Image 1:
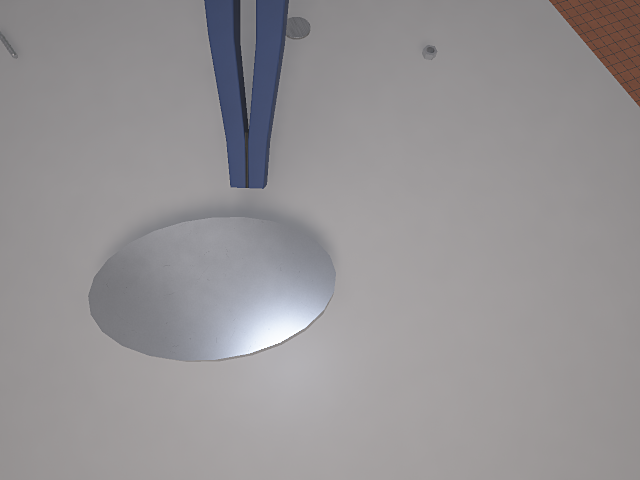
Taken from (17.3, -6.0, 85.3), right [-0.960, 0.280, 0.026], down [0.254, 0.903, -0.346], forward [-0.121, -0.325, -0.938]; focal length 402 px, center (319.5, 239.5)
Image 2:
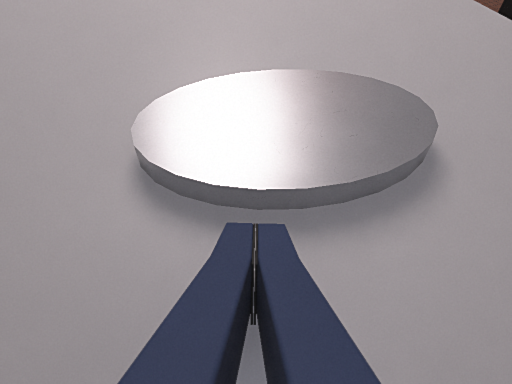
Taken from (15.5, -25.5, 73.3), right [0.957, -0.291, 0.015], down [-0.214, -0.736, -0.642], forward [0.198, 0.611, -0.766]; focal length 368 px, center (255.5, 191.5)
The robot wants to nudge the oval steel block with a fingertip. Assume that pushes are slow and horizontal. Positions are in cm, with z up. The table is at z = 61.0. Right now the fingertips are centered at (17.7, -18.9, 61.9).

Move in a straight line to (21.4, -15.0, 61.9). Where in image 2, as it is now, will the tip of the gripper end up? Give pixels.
(310, 153)

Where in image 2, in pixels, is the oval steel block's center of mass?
(286, 130)

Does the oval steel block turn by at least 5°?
Yes

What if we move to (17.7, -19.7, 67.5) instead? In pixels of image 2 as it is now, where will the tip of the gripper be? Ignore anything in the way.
(267, 145)

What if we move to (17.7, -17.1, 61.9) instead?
(241, 207)

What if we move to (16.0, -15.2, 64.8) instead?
(180, 127)
